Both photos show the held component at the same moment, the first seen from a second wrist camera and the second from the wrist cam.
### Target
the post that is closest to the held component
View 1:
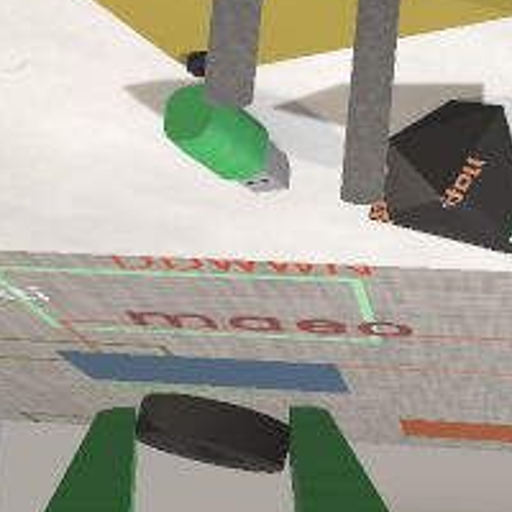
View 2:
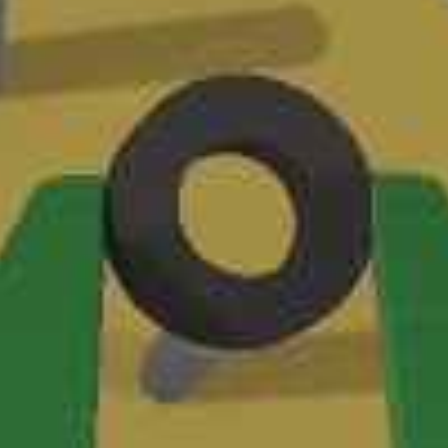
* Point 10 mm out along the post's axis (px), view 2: (219, 302)
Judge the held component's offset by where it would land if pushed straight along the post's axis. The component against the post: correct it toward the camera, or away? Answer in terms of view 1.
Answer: toward the camera
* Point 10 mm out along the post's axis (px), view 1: (219, 178)
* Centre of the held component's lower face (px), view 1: (217, 413)
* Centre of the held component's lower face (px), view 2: (229, 220)
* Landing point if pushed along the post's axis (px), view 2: (176, 308)
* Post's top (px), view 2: (206, 321)
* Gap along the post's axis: 38 mm
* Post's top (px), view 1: (227, 98)
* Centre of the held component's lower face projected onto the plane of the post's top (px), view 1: (248, 103)
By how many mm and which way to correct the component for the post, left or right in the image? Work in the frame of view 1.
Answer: 3 mm left
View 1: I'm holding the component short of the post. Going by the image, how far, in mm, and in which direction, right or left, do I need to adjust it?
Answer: 3 mm, left
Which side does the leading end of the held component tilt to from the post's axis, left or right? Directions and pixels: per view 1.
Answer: Right
